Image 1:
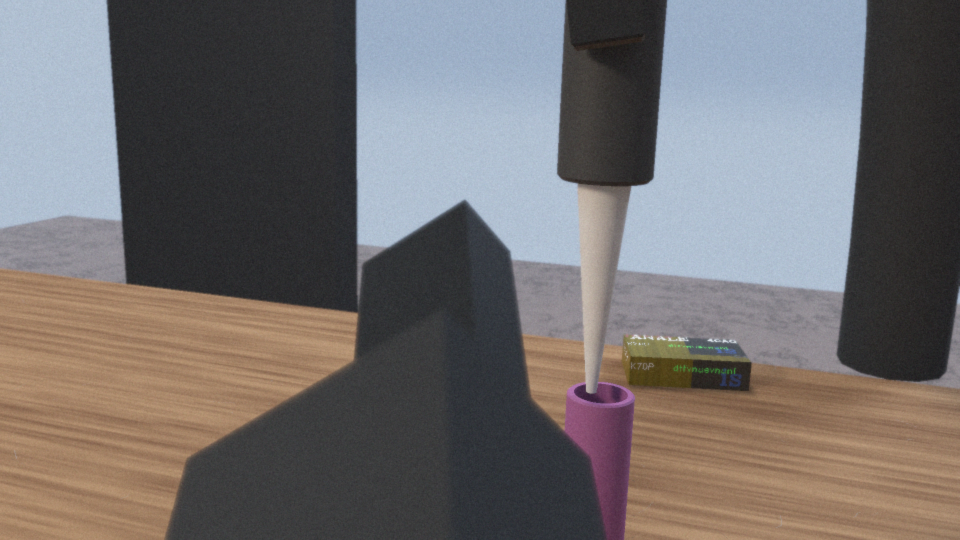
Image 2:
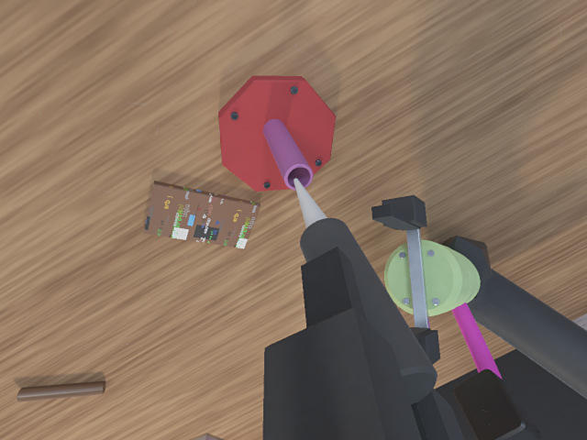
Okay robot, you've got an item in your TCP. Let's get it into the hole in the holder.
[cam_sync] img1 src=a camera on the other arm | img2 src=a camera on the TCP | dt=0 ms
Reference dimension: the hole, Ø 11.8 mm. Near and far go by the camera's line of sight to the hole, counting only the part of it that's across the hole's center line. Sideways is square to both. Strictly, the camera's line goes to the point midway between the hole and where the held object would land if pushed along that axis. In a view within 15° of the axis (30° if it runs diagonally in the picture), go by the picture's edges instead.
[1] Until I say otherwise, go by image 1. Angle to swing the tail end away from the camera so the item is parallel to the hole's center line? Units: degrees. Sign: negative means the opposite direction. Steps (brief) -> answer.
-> If it were straight, the item would be seen about 69° from end-on
It's seen about 69° from end-on
Its tail end leans 69 - 69 = 0°
Answer: 0
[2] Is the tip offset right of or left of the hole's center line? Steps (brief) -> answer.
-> Tip at (591, 391), hole at (600, 393)
Gap along the axis ≈ 0.1 mm
Pushed straight in, it lands at (591, 392)
Its miss has a component of 9.7 px left
Scale that way ≈ 4.58 px/mm
Offset = 9.7 / 4.58 = 2.1 mm
Answer: left
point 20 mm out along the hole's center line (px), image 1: (606, 305)
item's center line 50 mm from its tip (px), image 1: (605, 164)
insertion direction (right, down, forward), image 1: [-0.03, 0.97, 0.23]
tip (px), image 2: (295, 180)
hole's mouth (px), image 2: (299, 177)
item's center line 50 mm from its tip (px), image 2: (326, 242)
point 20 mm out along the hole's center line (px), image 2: (309, 198)
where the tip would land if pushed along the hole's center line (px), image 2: (295, 180)
